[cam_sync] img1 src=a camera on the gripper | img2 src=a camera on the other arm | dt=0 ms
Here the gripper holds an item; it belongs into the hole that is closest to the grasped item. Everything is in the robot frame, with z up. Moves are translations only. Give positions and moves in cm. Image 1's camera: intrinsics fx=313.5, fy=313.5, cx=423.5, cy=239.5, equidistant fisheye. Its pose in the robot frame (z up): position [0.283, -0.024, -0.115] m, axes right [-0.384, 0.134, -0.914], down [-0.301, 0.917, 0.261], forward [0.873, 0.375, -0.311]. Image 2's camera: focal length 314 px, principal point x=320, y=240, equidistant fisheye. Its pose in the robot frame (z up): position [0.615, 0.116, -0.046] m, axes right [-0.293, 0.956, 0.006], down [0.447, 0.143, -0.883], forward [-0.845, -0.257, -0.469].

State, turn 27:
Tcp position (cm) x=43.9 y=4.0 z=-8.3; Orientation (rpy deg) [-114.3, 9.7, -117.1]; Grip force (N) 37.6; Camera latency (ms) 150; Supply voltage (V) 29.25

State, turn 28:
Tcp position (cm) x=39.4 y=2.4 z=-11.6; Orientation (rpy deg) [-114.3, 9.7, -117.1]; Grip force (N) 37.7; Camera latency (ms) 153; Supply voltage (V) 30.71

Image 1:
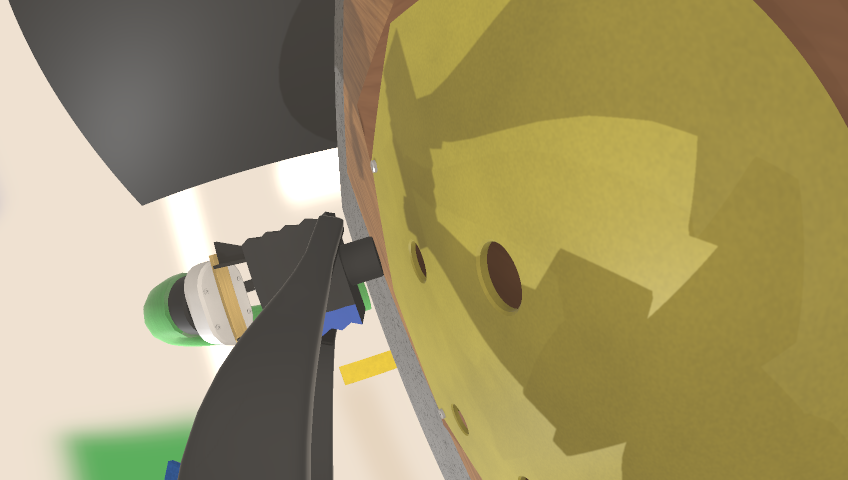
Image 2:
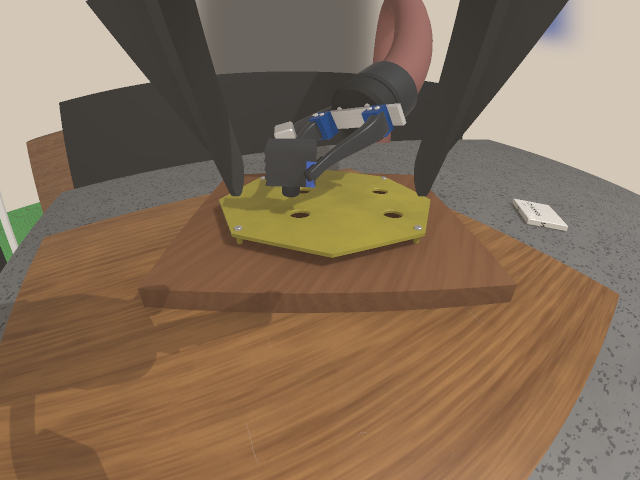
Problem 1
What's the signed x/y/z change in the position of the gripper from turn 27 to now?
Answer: x=-4.5 y=-1.6 z=-3.3
